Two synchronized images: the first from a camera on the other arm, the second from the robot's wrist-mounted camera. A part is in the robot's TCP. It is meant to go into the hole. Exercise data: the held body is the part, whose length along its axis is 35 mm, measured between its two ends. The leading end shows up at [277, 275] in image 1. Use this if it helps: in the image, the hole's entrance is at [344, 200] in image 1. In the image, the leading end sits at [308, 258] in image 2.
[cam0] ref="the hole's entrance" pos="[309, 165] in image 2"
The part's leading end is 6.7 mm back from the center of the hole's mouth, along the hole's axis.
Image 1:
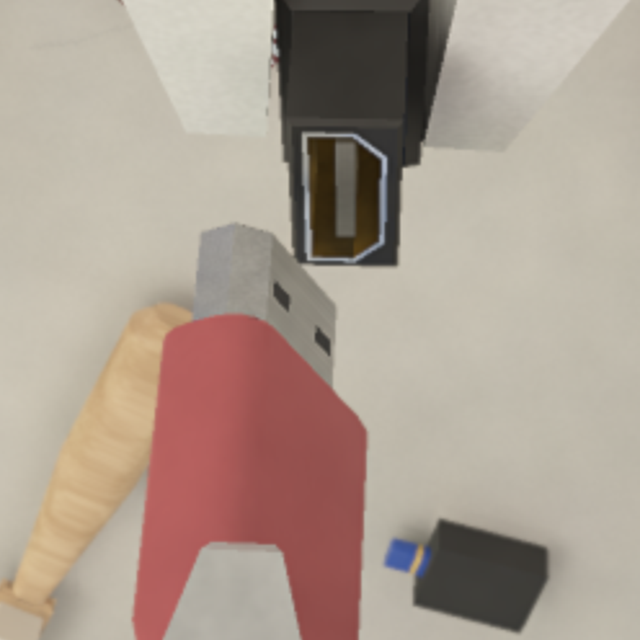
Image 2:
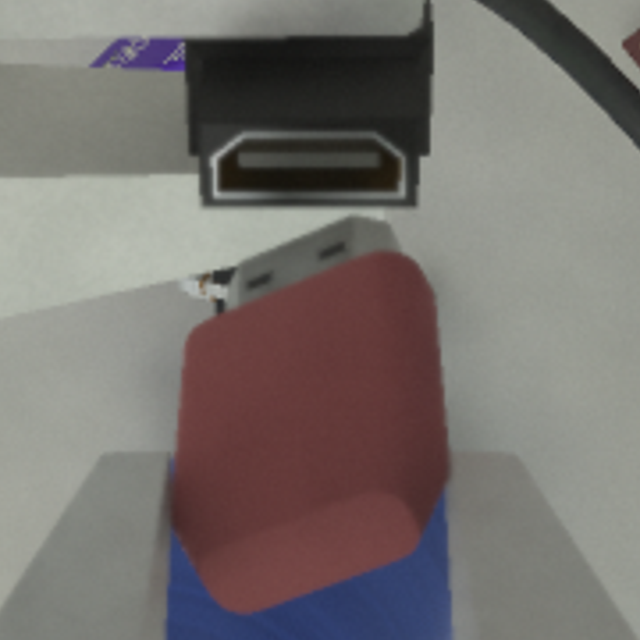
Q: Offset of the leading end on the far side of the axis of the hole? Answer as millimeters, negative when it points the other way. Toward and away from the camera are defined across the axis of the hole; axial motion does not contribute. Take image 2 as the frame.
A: 4
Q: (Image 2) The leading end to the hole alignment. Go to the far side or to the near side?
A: near side
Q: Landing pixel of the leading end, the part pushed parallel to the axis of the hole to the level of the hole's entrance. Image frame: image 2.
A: [308, 214]
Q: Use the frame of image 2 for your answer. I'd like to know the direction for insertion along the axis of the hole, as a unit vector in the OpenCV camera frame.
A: [0.00, -0.64, 0.77]
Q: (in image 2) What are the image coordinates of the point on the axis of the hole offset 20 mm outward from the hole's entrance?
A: [309, 305]
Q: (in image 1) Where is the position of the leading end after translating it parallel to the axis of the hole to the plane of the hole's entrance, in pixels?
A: [283, 198]
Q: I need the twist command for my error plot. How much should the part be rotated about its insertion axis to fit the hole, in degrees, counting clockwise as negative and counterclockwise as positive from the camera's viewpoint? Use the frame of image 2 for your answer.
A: -26.1°
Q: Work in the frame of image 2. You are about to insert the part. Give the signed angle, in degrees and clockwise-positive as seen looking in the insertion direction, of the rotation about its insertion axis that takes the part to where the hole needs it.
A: +26.1°
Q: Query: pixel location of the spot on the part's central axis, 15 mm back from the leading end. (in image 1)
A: [263, 460]
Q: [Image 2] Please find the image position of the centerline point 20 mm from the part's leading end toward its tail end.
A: [308, 411]
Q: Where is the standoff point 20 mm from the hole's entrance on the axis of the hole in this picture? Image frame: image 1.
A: [331, 441]
